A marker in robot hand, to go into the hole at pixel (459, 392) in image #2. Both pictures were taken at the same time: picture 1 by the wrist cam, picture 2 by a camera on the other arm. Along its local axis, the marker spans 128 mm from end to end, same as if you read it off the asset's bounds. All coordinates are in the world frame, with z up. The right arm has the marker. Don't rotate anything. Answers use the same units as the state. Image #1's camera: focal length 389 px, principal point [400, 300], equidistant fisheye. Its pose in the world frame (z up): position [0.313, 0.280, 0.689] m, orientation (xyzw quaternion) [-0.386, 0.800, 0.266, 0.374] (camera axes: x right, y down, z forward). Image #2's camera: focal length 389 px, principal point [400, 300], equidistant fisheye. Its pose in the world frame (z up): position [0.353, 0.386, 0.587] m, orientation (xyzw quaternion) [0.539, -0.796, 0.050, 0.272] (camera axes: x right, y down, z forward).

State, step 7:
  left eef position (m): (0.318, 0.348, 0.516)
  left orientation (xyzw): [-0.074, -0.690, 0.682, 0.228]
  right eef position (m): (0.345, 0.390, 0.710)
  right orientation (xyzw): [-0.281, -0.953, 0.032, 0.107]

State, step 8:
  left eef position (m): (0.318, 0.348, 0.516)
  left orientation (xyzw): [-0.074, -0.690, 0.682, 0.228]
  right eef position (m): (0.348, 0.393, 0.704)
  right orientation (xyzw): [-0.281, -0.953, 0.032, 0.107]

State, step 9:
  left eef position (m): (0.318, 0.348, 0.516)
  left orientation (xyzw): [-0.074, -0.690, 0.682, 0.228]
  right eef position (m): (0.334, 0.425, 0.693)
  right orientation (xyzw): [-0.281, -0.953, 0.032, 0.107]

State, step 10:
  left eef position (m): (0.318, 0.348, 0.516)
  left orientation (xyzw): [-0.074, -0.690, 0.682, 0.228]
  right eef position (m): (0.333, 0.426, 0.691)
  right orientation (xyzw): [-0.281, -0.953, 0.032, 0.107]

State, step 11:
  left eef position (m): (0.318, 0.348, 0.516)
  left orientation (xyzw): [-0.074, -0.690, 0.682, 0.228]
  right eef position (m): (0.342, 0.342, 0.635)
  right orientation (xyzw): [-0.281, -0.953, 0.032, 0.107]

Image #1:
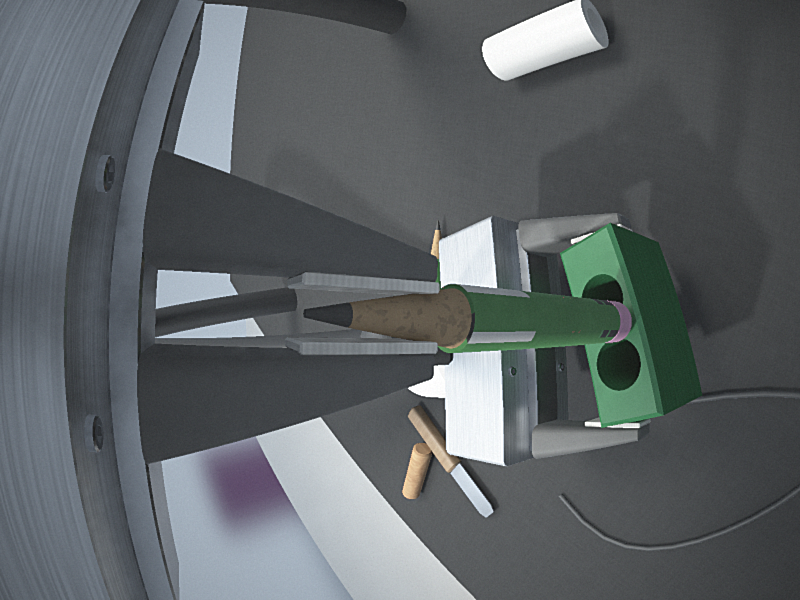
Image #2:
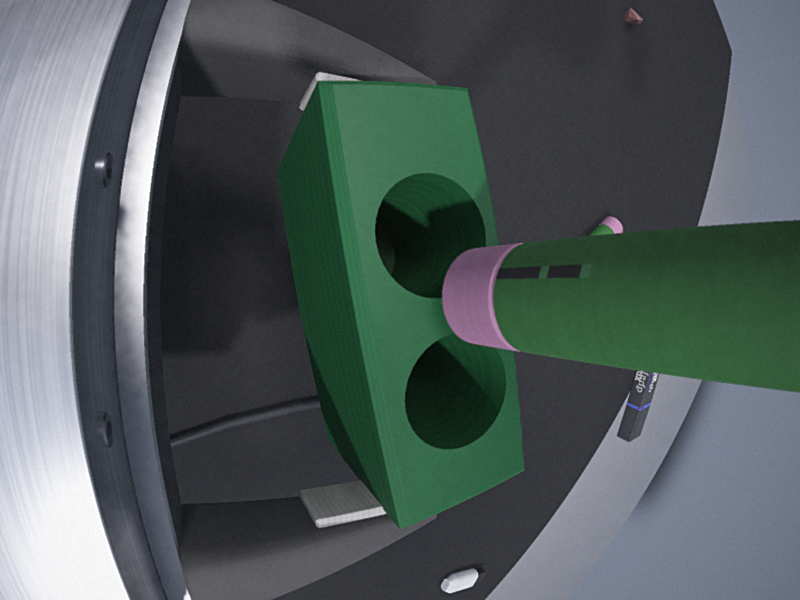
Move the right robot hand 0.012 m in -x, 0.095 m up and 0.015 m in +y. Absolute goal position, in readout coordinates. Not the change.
(0.330, 0.357, 0.730)

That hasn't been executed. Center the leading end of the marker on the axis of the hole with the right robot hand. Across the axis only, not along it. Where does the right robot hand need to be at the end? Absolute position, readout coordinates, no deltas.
(0.327, 0.351, 0.638)
